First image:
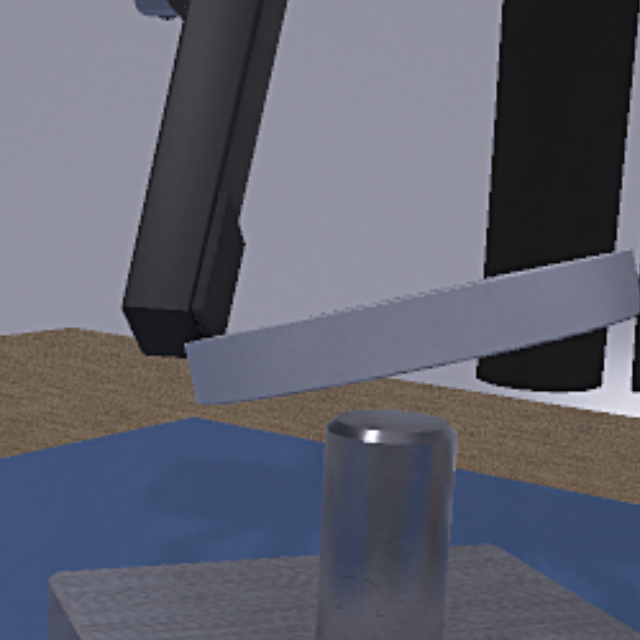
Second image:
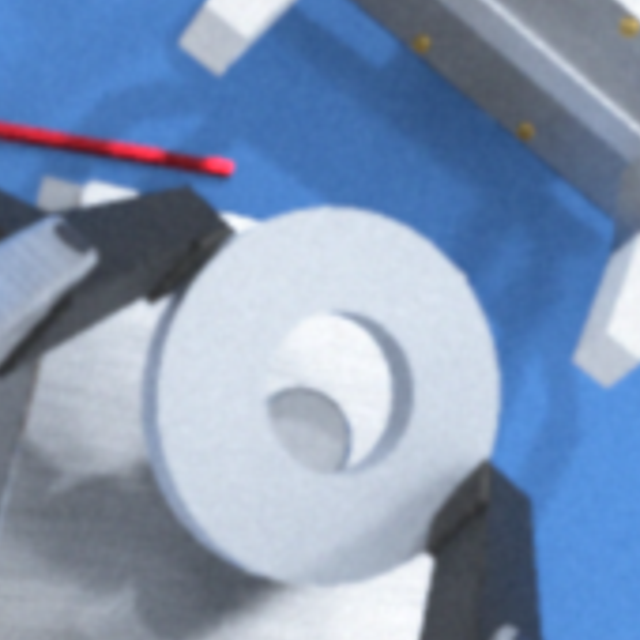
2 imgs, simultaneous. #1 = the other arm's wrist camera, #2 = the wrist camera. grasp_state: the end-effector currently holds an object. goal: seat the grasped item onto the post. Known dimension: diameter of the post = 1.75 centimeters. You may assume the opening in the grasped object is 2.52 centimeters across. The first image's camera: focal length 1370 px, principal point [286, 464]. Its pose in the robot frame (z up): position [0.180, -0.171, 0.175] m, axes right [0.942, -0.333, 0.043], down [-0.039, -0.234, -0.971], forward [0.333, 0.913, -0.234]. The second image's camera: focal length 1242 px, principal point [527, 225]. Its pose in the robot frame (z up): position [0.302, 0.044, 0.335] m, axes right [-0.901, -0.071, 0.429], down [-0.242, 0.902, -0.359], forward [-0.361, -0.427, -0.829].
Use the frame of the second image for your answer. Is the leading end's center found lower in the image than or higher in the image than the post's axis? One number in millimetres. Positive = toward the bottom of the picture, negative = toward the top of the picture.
-5

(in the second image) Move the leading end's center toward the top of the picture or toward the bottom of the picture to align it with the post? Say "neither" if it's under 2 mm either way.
down

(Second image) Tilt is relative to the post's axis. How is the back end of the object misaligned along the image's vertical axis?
Tilted down

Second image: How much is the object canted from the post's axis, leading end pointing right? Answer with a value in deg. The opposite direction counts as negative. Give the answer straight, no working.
-10
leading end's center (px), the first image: [416, 357]
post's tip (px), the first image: [392, 420]
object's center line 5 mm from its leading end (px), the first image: [408, 318]
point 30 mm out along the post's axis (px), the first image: [406, 190]
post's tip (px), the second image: [303, 436]
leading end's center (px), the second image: [320, 393]
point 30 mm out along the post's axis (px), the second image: [362, 391]
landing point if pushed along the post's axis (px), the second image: [304, 407]
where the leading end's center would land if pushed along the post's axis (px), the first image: [411, 427]

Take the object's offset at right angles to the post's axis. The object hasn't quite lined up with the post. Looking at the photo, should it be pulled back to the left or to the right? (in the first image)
It should be pulled back to the left.

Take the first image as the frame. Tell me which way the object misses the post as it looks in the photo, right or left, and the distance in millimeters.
Right, 3 millimeters
